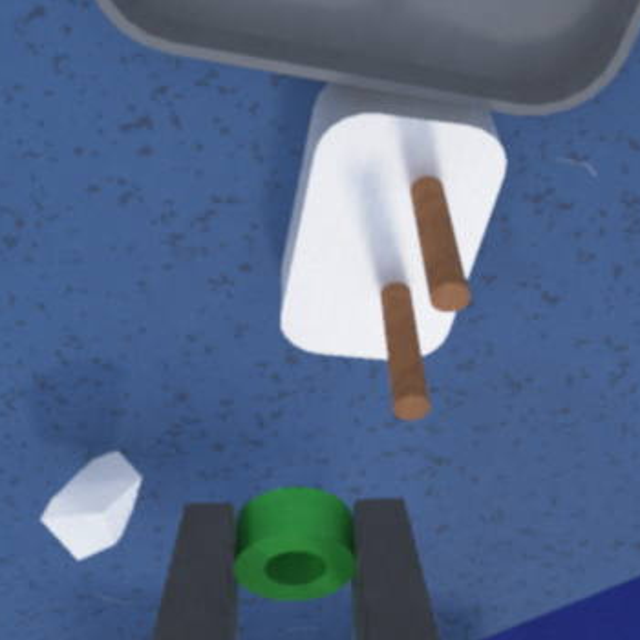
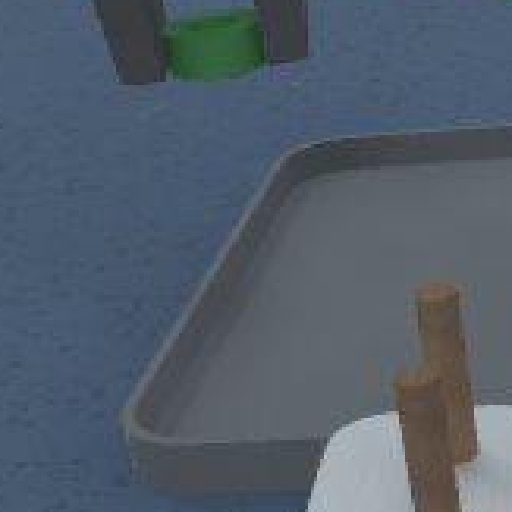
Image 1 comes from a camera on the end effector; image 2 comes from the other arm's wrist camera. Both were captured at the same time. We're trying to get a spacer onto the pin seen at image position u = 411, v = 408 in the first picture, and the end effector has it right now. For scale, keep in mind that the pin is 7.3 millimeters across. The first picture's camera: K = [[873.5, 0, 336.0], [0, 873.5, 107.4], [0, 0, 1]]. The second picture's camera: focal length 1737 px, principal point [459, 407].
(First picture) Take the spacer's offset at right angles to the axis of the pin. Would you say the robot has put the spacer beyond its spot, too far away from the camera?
No

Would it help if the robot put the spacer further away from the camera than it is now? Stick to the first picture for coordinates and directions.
Yes

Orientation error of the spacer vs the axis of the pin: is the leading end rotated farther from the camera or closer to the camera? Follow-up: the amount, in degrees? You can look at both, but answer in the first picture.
0 degrees

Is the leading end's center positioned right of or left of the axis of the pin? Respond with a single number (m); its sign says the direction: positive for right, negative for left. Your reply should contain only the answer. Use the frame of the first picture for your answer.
-0.0198

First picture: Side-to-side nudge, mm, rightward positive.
19.8 mm

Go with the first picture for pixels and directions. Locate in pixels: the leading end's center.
[295, 520]

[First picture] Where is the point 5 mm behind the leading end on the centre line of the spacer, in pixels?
[295, 556]

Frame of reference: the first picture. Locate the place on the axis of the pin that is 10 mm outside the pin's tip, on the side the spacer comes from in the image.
[418, 453]

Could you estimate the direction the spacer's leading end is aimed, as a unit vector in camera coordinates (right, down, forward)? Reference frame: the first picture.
[-0.05, -0.54, 0.84]

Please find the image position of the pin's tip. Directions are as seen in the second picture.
[416, 375]

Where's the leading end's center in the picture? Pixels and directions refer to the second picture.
[221, 64]

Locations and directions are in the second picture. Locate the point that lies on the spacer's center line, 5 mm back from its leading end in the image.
[214, 33]

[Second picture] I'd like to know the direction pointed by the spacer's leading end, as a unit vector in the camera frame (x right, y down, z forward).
[0.12, 0.87, 0.47]

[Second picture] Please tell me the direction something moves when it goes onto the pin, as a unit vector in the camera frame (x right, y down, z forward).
[0.13, 0.88, 0.47]

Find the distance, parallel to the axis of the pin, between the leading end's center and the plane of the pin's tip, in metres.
0.0420 m

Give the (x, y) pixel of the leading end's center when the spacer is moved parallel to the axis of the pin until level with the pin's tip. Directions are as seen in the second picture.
[269, 311]

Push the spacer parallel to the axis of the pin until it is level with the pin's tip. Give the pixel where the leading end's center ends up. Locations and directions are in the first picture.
[294, 293]
